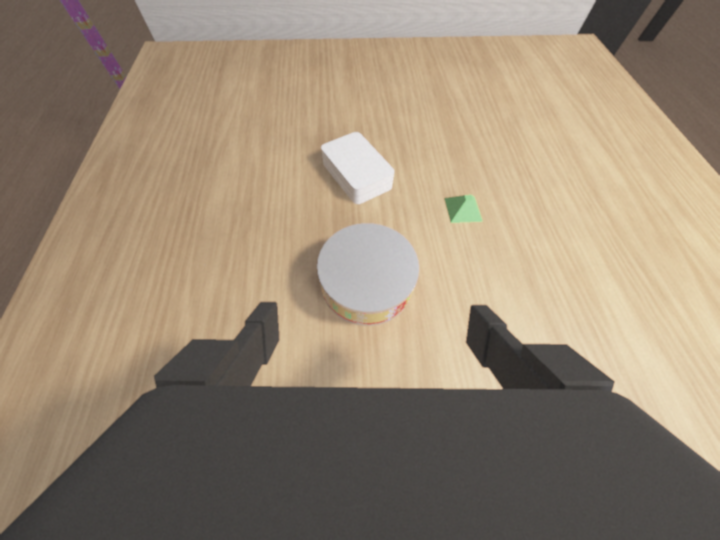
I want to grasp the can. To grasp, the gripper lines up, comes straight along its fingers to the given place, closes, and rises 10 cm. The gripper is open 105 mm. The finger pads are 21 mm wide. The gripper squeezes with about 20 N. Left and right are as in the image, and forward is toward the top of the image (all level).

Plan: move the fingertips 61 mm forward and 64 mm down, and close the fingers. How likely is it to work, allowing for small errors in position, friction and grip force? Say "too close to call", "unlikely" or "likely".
likely

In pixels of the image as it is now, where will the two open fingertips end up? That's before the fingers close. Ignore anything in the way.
[304, 277] and [429, 279]
